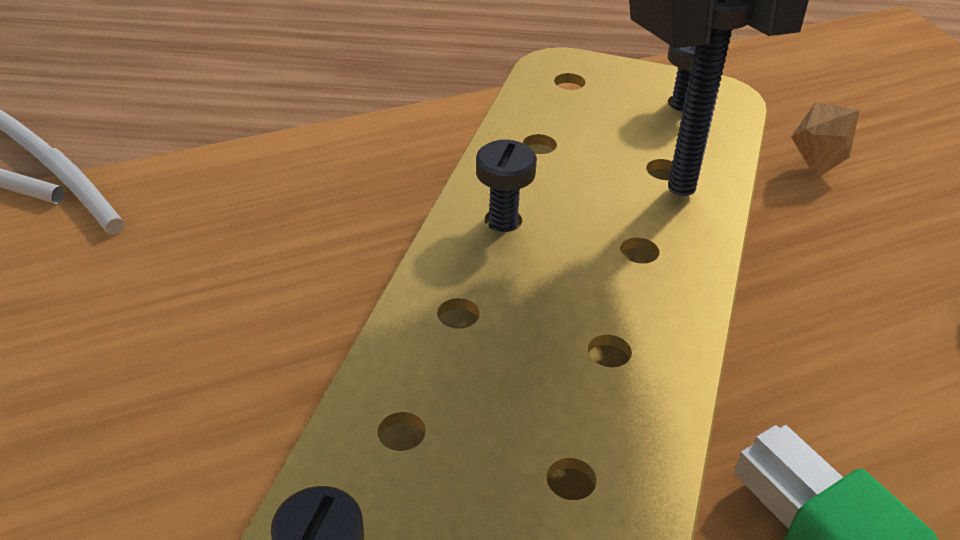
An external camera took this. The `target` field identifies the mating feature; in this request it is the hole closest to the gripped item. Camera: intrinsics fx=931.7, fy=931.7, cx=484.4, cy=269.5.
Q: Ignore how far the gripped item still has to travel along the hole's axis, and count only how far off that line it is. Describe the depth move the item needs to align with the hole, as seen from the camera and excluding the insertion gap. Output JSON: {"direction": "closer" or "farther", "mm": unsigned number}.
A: {"direction": "farther", "mm": 7.3}

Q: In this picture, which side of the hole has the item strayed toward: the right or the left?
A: It has strayed toward the right.

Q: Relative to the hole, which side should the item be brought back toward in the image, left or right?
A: Left

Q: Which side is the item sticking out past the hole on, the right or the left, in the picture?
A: right
